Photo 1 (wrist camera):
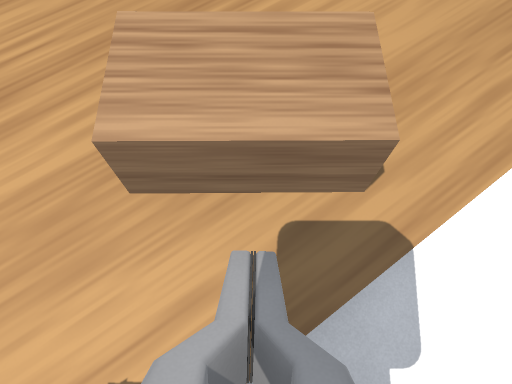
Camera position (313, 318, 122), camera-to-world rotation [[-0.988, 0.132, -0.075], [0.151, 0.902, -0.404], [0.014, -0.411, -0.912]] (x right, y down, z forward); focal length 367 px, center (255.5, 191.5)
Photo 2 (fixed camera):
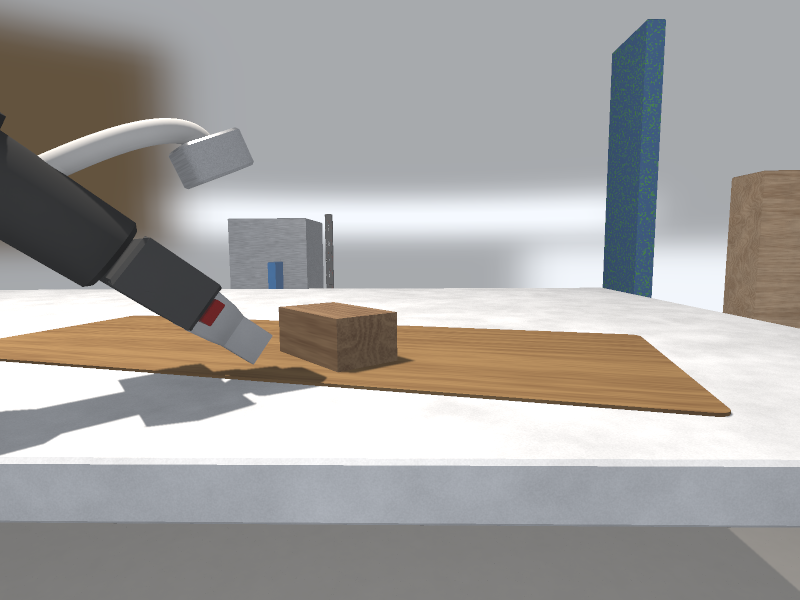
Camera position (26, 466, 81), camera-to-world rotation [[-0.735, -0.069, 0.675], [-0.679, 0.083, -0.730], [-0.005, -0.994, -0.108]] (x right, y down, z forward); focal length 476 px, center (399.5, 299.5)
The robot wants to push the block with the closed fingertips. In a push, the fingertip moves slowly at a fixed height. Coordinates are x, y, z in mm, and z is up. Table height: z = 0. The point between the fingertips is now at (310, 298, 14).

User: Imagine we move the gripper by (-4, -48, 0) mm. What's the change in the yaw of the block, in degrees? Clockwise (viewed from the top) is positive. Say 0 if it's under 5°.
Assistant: 0
